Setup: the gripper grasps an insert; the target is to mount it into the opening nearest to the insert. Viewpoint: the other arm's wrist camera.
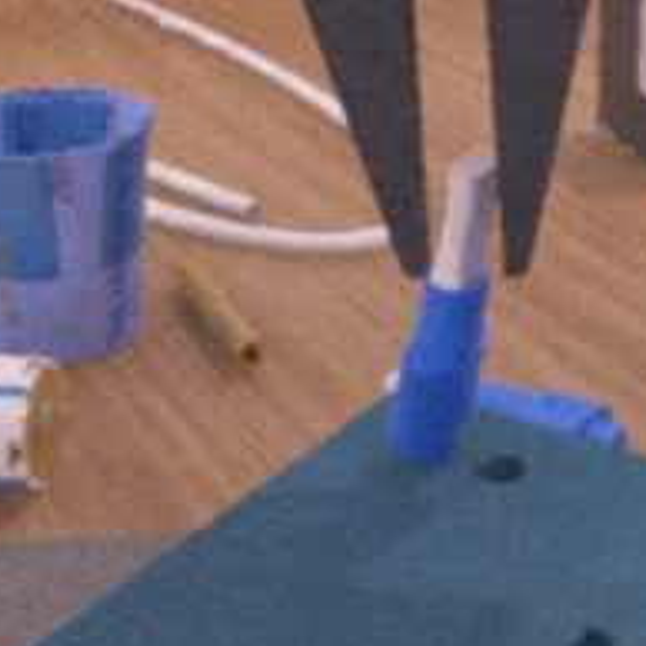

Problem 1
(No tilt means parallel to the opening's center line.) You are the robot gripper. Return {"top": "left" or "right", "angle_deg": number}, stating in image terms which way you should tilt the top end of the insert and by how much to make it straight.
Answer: {"top": "left", "angle_deg": 9}
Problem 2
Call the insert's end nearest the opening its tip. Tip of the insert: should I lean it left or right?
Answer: Right.
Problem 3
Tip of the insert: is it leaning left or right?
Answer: Left.
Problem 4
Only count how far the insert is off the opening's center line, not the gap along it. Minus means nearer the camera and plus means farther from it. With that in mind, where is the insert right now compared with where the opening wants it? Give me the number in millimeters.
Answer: +4.0 mm
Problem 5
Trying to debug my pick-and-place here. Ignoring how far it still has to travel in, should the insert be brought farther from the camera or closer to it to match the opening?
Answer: Closer
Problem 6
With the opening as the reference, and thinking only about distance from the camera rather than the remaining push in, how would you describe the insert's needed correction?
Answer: Closer to the camera
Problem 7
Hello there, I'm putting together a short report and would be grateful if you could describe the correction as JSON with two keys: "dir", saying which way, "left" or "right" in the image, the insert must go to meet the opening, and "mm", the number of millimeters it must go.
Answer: {"dir": "right", "mm": 12.0}
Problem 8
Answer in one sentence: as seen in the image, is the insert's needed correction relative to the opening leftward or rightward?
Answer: Its needed correction is rightward.
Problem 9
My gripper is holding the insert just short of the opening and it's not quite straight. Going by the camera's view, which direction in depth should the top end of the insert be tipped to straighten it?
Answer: Away from the camera
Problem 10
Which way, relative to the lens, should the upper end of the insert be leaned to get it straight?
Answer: Away from the lens
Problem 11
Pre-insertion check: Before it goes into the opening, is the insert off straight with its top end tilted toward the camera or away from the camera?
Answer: Its top end is tilted 7° toward the camera.
